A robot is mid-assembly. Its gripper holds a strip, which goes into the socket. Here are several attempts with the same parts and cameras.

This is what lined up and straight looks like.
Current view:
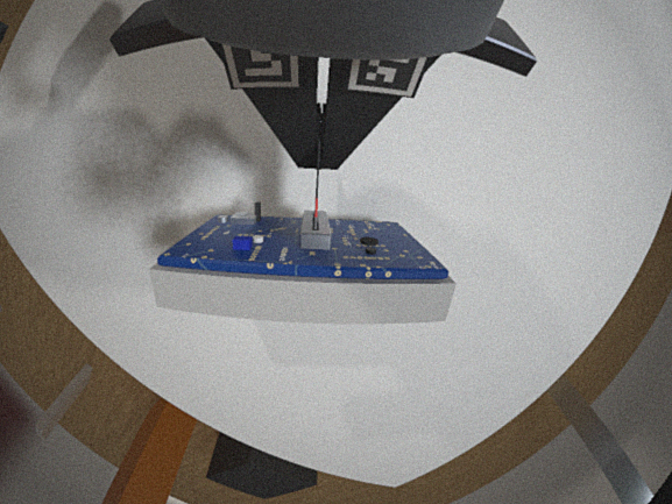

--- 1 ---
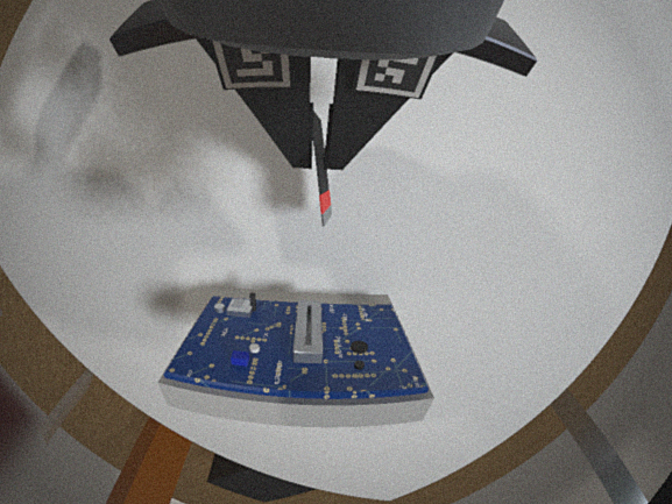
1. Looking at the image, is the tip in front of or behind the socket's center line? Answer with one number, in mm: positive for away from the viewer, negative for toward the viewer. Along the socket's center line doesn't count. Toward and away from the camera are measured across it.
10

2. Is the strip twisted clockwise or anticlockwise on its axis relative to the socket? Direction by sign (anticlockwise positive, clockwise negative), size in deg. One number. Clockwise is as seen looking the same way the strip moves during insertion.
-9

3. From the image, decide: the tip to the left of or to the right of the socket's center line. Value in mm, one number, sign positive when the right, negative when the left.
5
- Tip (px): (327, 219)
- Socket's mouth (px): (308, 322)
